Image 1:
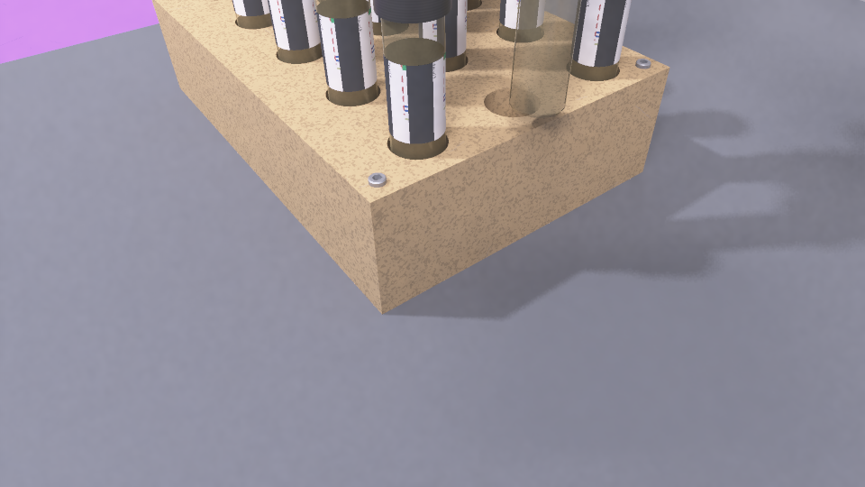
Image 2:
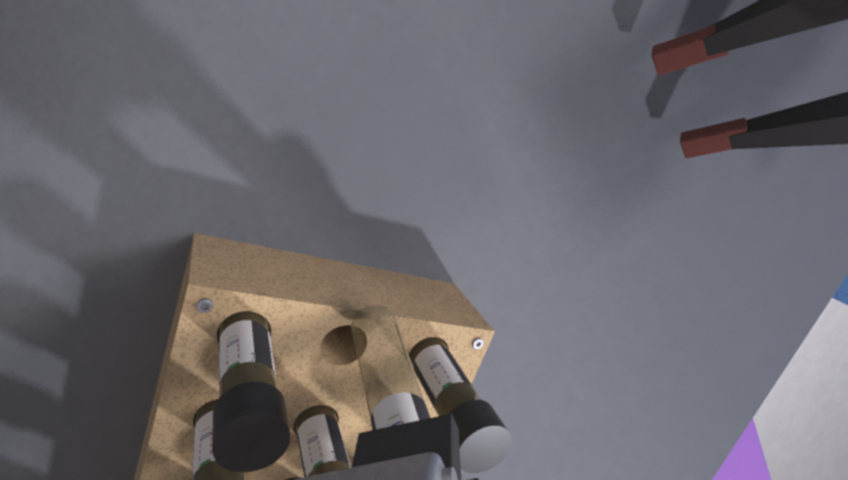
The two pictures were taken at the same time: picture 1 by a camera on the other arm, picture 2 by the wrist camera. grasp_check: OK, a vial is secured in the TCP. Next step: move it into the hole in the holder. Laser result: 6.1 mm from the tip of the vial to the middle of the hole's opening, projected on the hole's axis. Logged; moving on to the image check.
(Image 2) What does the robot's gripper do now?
Swing the vial's back end 5.8° right, pivoting on its leading end. Move the vial 11.2 mm left and 8.0 mm away from the camera. Then push it straight in.
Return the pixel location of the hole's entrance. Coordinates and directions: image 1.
(512, 102)
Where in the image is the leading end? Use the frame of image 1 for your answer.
(536, 106)
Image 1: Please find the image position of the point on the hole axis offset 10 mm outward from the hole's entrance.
(514, 68)
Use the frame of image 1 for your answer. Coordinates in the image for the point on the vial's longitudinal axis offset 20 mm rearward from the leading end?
(546, 26)
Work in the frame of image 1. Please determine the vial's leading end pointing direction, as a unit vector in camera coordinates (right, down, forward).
[-0.01, 0.80, 0.60]
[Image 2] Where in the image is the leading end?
(373, 322)
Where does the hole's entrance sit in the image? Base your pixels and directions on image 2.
(344, 345)
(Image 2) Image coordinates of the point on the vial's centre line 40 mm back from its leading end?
(399, 414)
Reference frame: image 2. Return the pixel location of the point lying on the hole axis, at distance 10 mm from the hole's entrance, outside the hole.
(350, 363)
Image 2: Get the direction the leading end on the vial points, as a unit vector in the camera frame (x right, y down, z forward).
[-0.24, -0.42, 0.87]
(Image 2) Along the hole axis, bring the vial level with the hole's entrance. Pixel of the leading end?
(368, 312)
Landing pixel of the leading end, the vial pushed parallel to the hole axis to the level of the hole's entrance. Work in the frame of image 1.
(534, 127)
